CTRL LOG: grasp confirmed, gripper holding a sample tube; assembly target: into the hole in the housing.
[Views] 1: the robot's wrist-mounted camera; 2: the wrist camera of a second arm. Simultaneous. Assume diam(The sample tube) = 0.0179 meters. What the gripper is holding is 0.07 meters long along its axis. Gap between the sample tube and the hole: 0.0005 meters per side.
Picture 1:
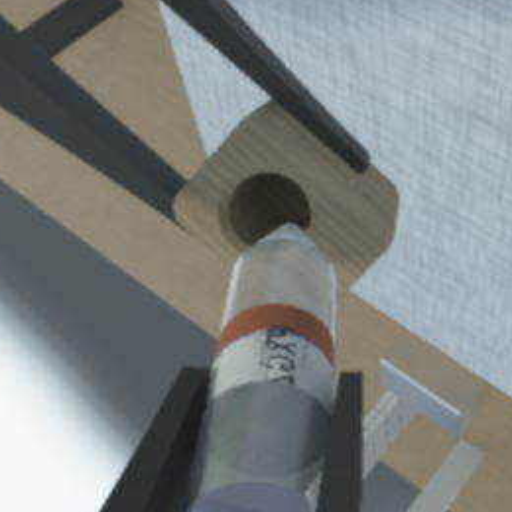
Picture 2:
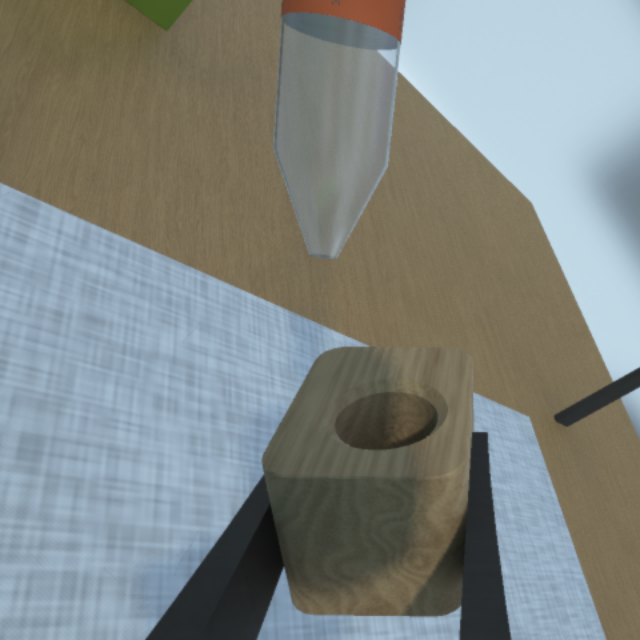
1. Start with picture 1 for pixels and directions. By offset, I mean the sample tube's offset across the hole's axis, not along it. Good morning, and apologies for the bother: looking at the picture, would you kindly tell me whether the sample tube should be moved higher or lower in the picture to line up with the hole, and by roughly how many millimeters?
Lower, by 3.8 mm
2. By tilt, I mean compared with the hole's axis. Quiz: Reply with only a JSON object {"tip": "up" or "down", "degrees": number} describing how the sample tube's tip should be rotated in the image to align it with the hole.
{"tip": "down", "degrees": 15}
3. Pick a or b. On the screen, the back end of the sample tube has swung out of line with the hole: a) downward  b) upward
a
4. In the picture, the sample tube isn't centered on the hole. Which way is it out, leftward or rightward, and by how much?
Rightward, 9.5 mm
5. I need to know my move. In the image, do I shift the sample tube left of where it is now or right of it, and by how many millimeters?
Left of it, 9.5 mm
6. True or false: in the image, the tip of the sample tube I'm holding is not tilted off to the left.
False
